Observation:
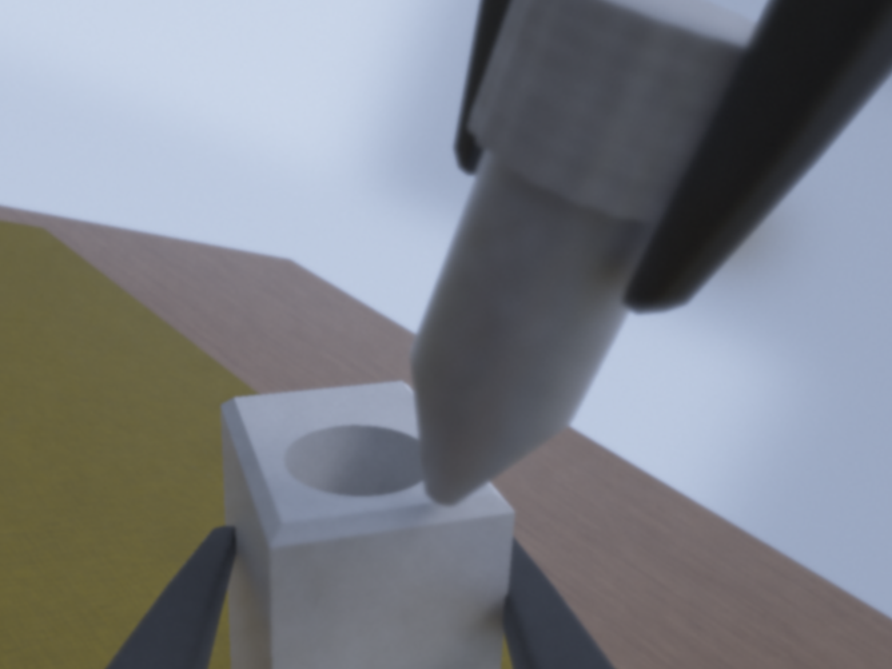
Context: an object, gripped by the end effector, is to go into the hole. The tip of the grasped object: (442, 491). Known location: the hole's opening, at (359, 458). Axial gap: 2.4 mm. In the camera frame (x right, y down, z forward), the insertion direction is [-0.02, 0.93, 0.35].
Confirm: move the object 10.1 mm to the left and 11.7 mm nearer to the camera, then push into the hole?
Not yet. That move goes the wrong way. Swing the object's rear end 15 deg to the left and 11 deg further from the camera, pivoting on its tip. Move the object 10.1 mm to the left and 11.7 mm further from the camera. Then guide it straight in.
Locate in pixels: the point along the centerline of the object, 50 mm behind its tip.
(635, 58)
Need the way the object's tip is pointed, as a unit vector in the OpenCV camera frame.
[-0.27, 0.81, 0.53]
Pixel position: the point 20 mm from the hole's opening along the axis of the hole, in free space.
(362, 307)
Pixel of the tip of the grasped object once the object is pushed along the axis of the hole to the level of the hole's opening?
(441, 510)
